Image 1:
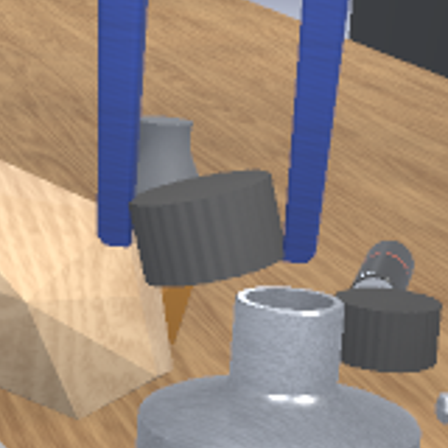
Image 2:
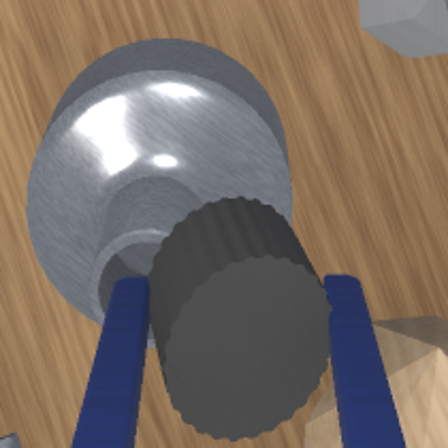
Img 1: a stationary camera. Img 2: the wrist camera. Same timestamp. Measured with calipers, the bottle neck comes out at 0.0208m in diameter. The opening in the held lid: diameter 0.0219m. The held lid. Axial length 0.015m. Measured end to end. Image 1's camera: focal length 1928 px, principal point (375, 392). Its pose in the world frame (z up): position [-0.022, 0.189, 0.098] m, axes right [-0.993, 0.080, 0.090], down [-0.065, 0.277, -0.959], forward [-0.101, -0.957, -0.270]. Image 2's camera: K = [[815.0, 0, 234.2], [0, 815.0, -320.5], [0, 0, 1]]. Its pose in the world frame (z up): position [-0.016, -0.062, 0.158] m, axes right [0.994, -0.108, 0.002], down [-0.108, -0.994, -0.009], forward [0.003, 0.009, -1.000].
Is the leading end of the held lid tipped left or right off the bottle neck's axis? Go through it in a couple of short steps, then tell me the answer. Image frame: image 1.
Leading end at (216, 267)
10 mm back along its center line: (205, 214)
If it were straight, that would be at (219, 213)
The difference has a component of 14.7 px left
At about 5.49 px/mm, that's 14.7 / 5.49 = 2.7 mm
Its tail end leans asin(2.7 / 10) = 16° that way, so its leading end points right
Answer: right
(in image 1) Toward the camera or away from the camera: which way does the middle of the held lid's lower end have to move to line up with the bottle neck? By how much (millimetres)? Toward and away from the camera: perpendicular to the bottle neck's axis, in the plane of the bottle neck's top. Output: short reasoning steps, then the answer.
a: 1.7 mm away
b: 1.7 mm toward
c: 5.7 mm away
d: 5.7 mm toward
Image 1: leading end at (216, 267), bottle neck at (290, 299)
Image 2: leading end at (225, 278), bottle neck at (147, 290)
Let g be the gap along the axis, d the offset away from image 1's camera, and s the offset to the right in image 1
s ≈ -14.2 mm
In image 1 it looks 4.8 mm out along the axis: 0.97 g + 0.23 d = 4.8
In image 2 it looks -3.1 mm out along the axis: 0.6 g + 0.78 d + 0.17 s = -3.1
Solving: g = 6.3 mm, d = -5.7 mm
Answer: c
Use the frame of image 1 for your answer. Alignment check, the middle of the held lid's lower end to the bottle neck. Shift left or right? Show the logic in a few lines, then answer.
Leading end at (216, 267), bottle neck at (290, 299)
Gap along the axis ≈ 6.3 mm
Pushed straight on, it lands at (213, 300)
Its miss has a component of 75.9 px left
Scale that way ≈ 5.36 px/mm
Offset = 75.9 / 5.36 = 14.2 mm
Answer: right
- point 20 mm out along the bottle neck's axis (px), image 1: (298, 194)
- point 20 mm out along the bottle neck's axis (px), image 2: (133, 389)
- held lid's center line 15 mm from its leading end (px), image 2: (251, 347)
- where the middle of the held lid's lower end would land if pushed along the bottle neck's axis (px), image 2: (225, 251)
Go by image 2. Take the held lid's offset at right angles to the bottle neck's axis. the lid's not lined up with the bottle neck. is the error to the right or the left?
to the right
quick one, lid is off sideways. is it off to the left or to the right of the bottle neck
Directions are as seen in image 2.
to the right
